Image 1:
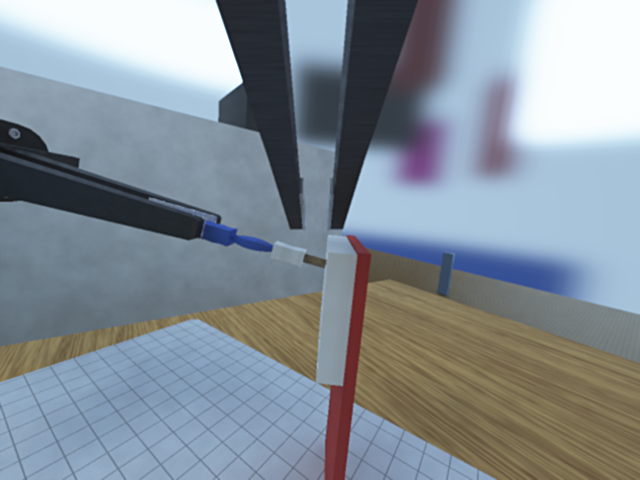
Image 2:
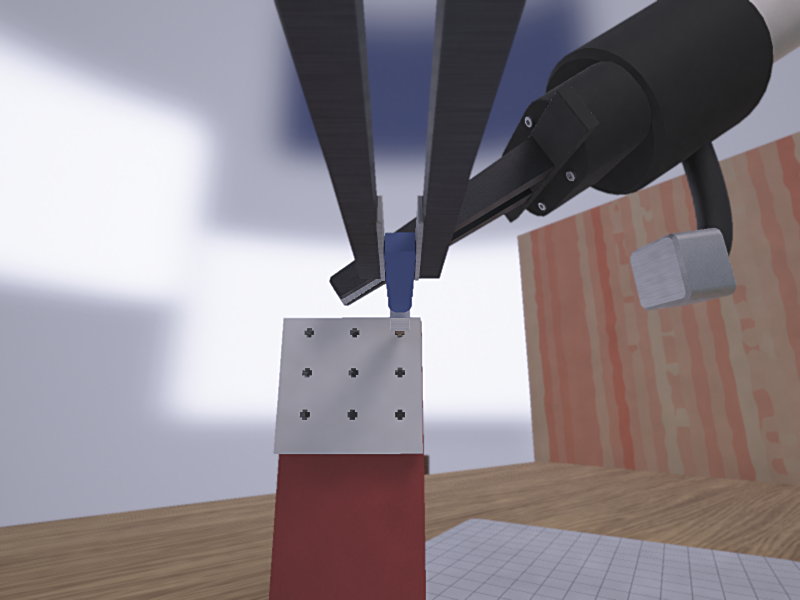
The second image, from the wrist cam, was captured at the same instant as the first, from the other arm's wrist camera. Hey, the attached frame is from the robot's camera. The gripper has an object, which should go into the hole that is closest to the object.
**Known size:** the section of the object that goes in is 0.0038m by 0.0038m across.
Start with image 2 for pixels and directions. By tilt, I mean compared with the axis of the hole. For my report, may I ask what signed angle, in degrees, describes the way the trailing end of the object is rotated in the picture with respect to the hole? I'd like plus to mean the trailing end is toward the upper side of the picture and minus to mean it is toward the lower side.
+11°
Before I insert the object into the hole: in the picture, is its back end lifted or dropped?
Lifted
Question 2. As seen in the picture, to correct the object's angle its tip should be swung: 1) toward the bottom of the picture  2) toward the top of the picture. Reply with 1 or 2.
2
